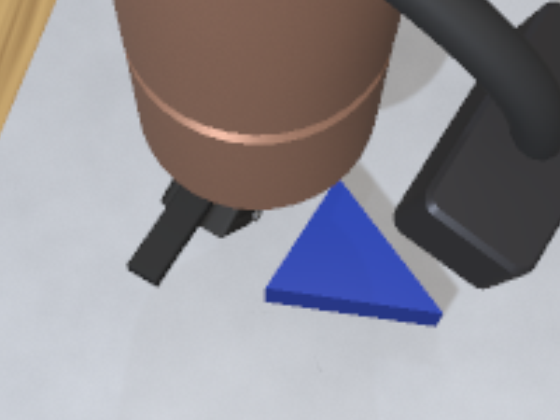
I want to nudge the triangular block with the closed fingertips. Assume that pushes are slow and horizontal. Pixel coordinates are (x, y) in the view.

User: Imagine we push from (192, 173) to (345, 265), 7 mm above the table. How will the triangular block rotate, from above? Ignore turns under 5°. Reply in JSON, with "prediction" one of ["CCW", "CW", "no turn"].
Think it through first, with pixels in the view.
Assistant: In the view, it goes mostly right.
The center of mass is at (346, 266).
The push's line passes through the center of mass.
Pushing right, through the center of mass, slides it with almost no turn.
Answer: {"prediction": "no turn"}
